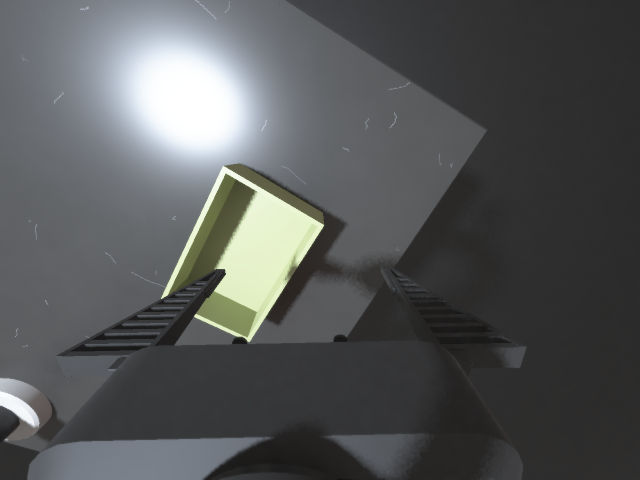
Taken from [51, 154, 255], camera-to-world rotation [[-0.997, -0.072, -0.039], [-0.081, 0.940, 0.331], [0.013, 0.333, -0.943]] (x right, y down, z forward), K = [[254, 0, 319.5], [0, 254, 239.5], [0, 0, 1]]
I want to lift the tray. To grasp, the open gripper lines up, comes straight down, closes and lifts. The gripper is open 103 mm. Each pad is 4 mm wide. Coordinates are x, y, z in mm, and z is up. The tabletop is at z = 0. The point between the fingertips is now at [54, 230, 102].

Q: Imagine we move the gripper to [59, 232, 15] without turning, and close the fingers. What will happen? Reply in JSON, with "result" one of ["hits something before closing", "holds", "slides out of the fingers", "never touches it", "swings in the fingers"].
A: {"result": "swings in the fingers"}
